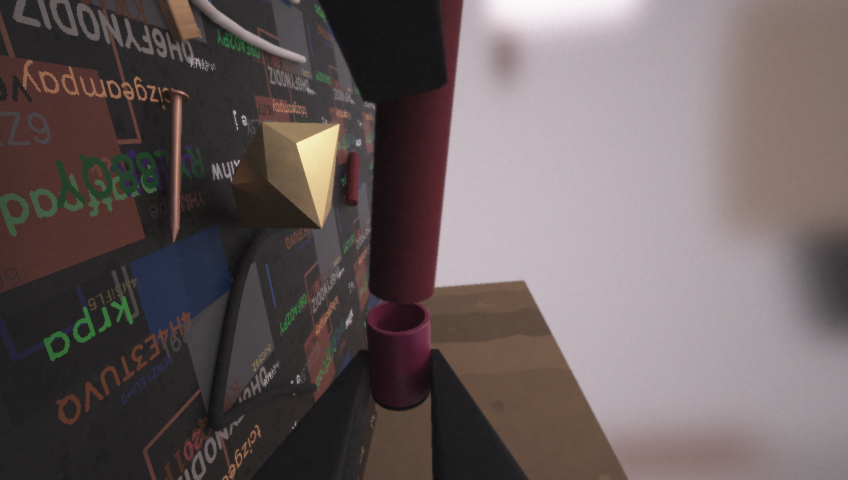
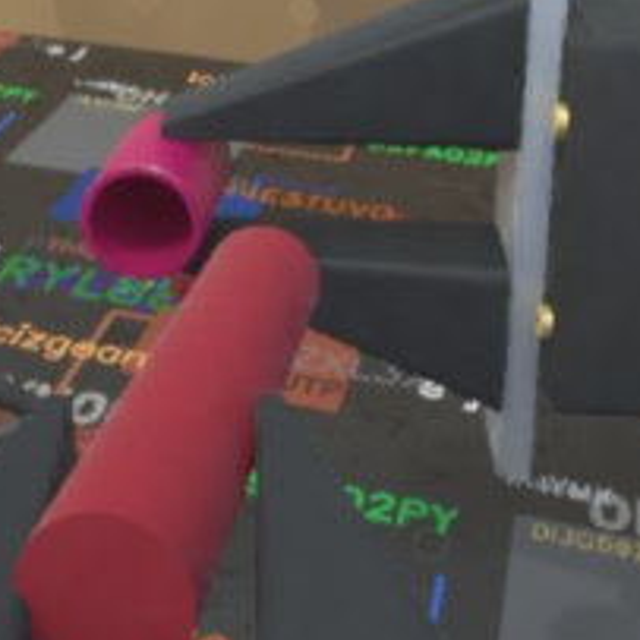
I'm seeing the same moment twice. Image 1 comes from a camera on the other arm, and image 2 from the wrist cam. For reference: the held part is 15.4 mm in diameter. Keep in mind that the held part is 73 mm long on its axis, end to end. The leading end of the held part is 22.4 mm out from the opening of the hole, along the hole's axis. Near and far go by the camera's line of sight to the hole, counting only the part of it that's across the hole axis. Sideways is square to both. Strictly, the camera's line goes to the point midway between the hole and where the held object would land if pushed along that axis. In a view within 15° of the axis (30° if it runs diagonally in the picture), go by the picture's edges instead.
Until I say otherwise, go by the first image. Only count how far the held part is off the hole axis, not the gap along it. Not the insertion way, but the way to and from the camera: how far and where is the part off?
22.5 mm too close to the camera
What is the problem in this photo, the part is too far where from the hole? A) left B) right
B
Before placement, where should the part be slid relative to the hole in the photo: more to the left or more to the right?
It should be slid more to the left.
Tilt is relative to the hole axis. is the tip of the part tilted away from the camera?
no
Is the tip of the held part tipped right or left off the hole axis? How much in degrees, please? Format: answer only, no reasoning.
Left, 5°
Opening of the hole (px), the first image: [398, 315]
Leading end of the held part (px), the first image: [401, 287]
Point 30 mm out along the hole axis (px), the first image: [394, 223]
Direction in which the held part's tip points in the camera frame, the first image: [-0.08, 0.94, 0.34]
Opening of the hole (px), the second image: [140, 224]
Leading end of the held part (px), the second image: [263, 280]
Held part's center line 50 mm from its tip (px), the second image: [174, 458]
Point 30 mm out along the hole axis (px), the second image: [89, 313]
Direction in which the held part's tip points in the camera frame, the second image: [0.17, -0.18, 0.97]
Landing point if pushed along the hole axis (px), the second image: [283, 215]
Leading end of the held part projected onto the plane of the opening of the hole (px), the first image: [404, 364]
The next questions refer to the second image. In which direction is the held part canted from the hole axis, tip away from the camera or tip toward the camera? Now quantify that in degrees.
Away, 4°
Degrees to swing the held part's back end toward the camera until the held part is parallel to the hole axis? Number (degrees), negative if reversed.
-4
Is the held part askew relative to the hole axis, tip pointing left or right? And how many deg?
Right, 4°
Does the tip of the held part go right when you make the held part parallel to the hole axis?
No
